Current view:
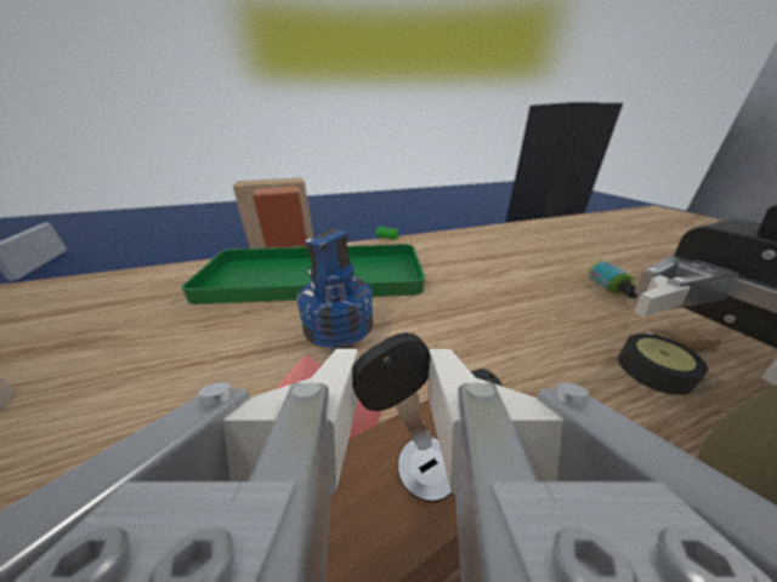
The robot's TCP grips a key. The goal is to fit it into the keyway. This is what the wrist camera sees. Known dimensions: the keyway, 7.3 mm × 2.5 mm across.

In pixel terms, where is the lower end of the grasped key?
x=427, y=445
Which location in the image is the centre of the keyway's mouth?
x=428, y=465
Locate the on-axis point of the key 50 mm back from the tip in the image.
x=386, y=357
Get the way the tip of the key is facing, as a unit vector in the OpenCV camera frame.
[0.27, 0.74, 0.62]
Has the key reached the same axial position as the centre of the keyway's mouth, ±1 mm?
No
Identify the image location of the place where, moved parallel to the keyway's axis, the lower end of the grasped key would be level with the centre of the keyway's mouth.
x=425, y=462
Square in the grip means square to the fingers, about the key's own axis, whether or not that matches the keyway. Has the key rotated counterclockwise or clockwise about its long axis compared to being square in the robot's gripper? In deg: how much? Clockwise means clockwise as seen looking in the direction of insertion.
Counterclockwise, 27.8°
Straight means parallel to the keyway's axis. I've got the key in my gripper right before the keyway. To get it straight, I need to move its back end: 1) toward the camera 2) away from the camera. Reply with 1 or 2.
2
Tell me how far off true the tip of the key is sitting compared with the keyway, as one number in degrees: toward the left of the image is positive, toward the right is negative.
-13.2°
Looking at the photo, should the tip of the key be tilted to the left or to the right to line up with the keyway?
To the left.
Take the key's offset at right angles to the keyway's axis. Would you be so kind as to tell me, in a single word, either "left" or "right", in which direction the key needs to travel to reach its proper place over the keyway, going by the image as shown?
right
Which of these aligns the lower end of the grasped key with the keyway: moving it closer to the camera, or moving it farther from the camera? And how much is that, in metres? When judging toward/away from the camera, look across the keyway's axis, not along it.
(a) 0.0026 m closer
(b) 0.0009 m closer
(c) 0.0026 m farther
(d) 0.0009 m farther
b
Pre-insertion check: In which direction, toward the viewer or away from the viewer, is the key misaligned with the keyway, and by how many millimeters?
Away from the viewer, 0.9 mm
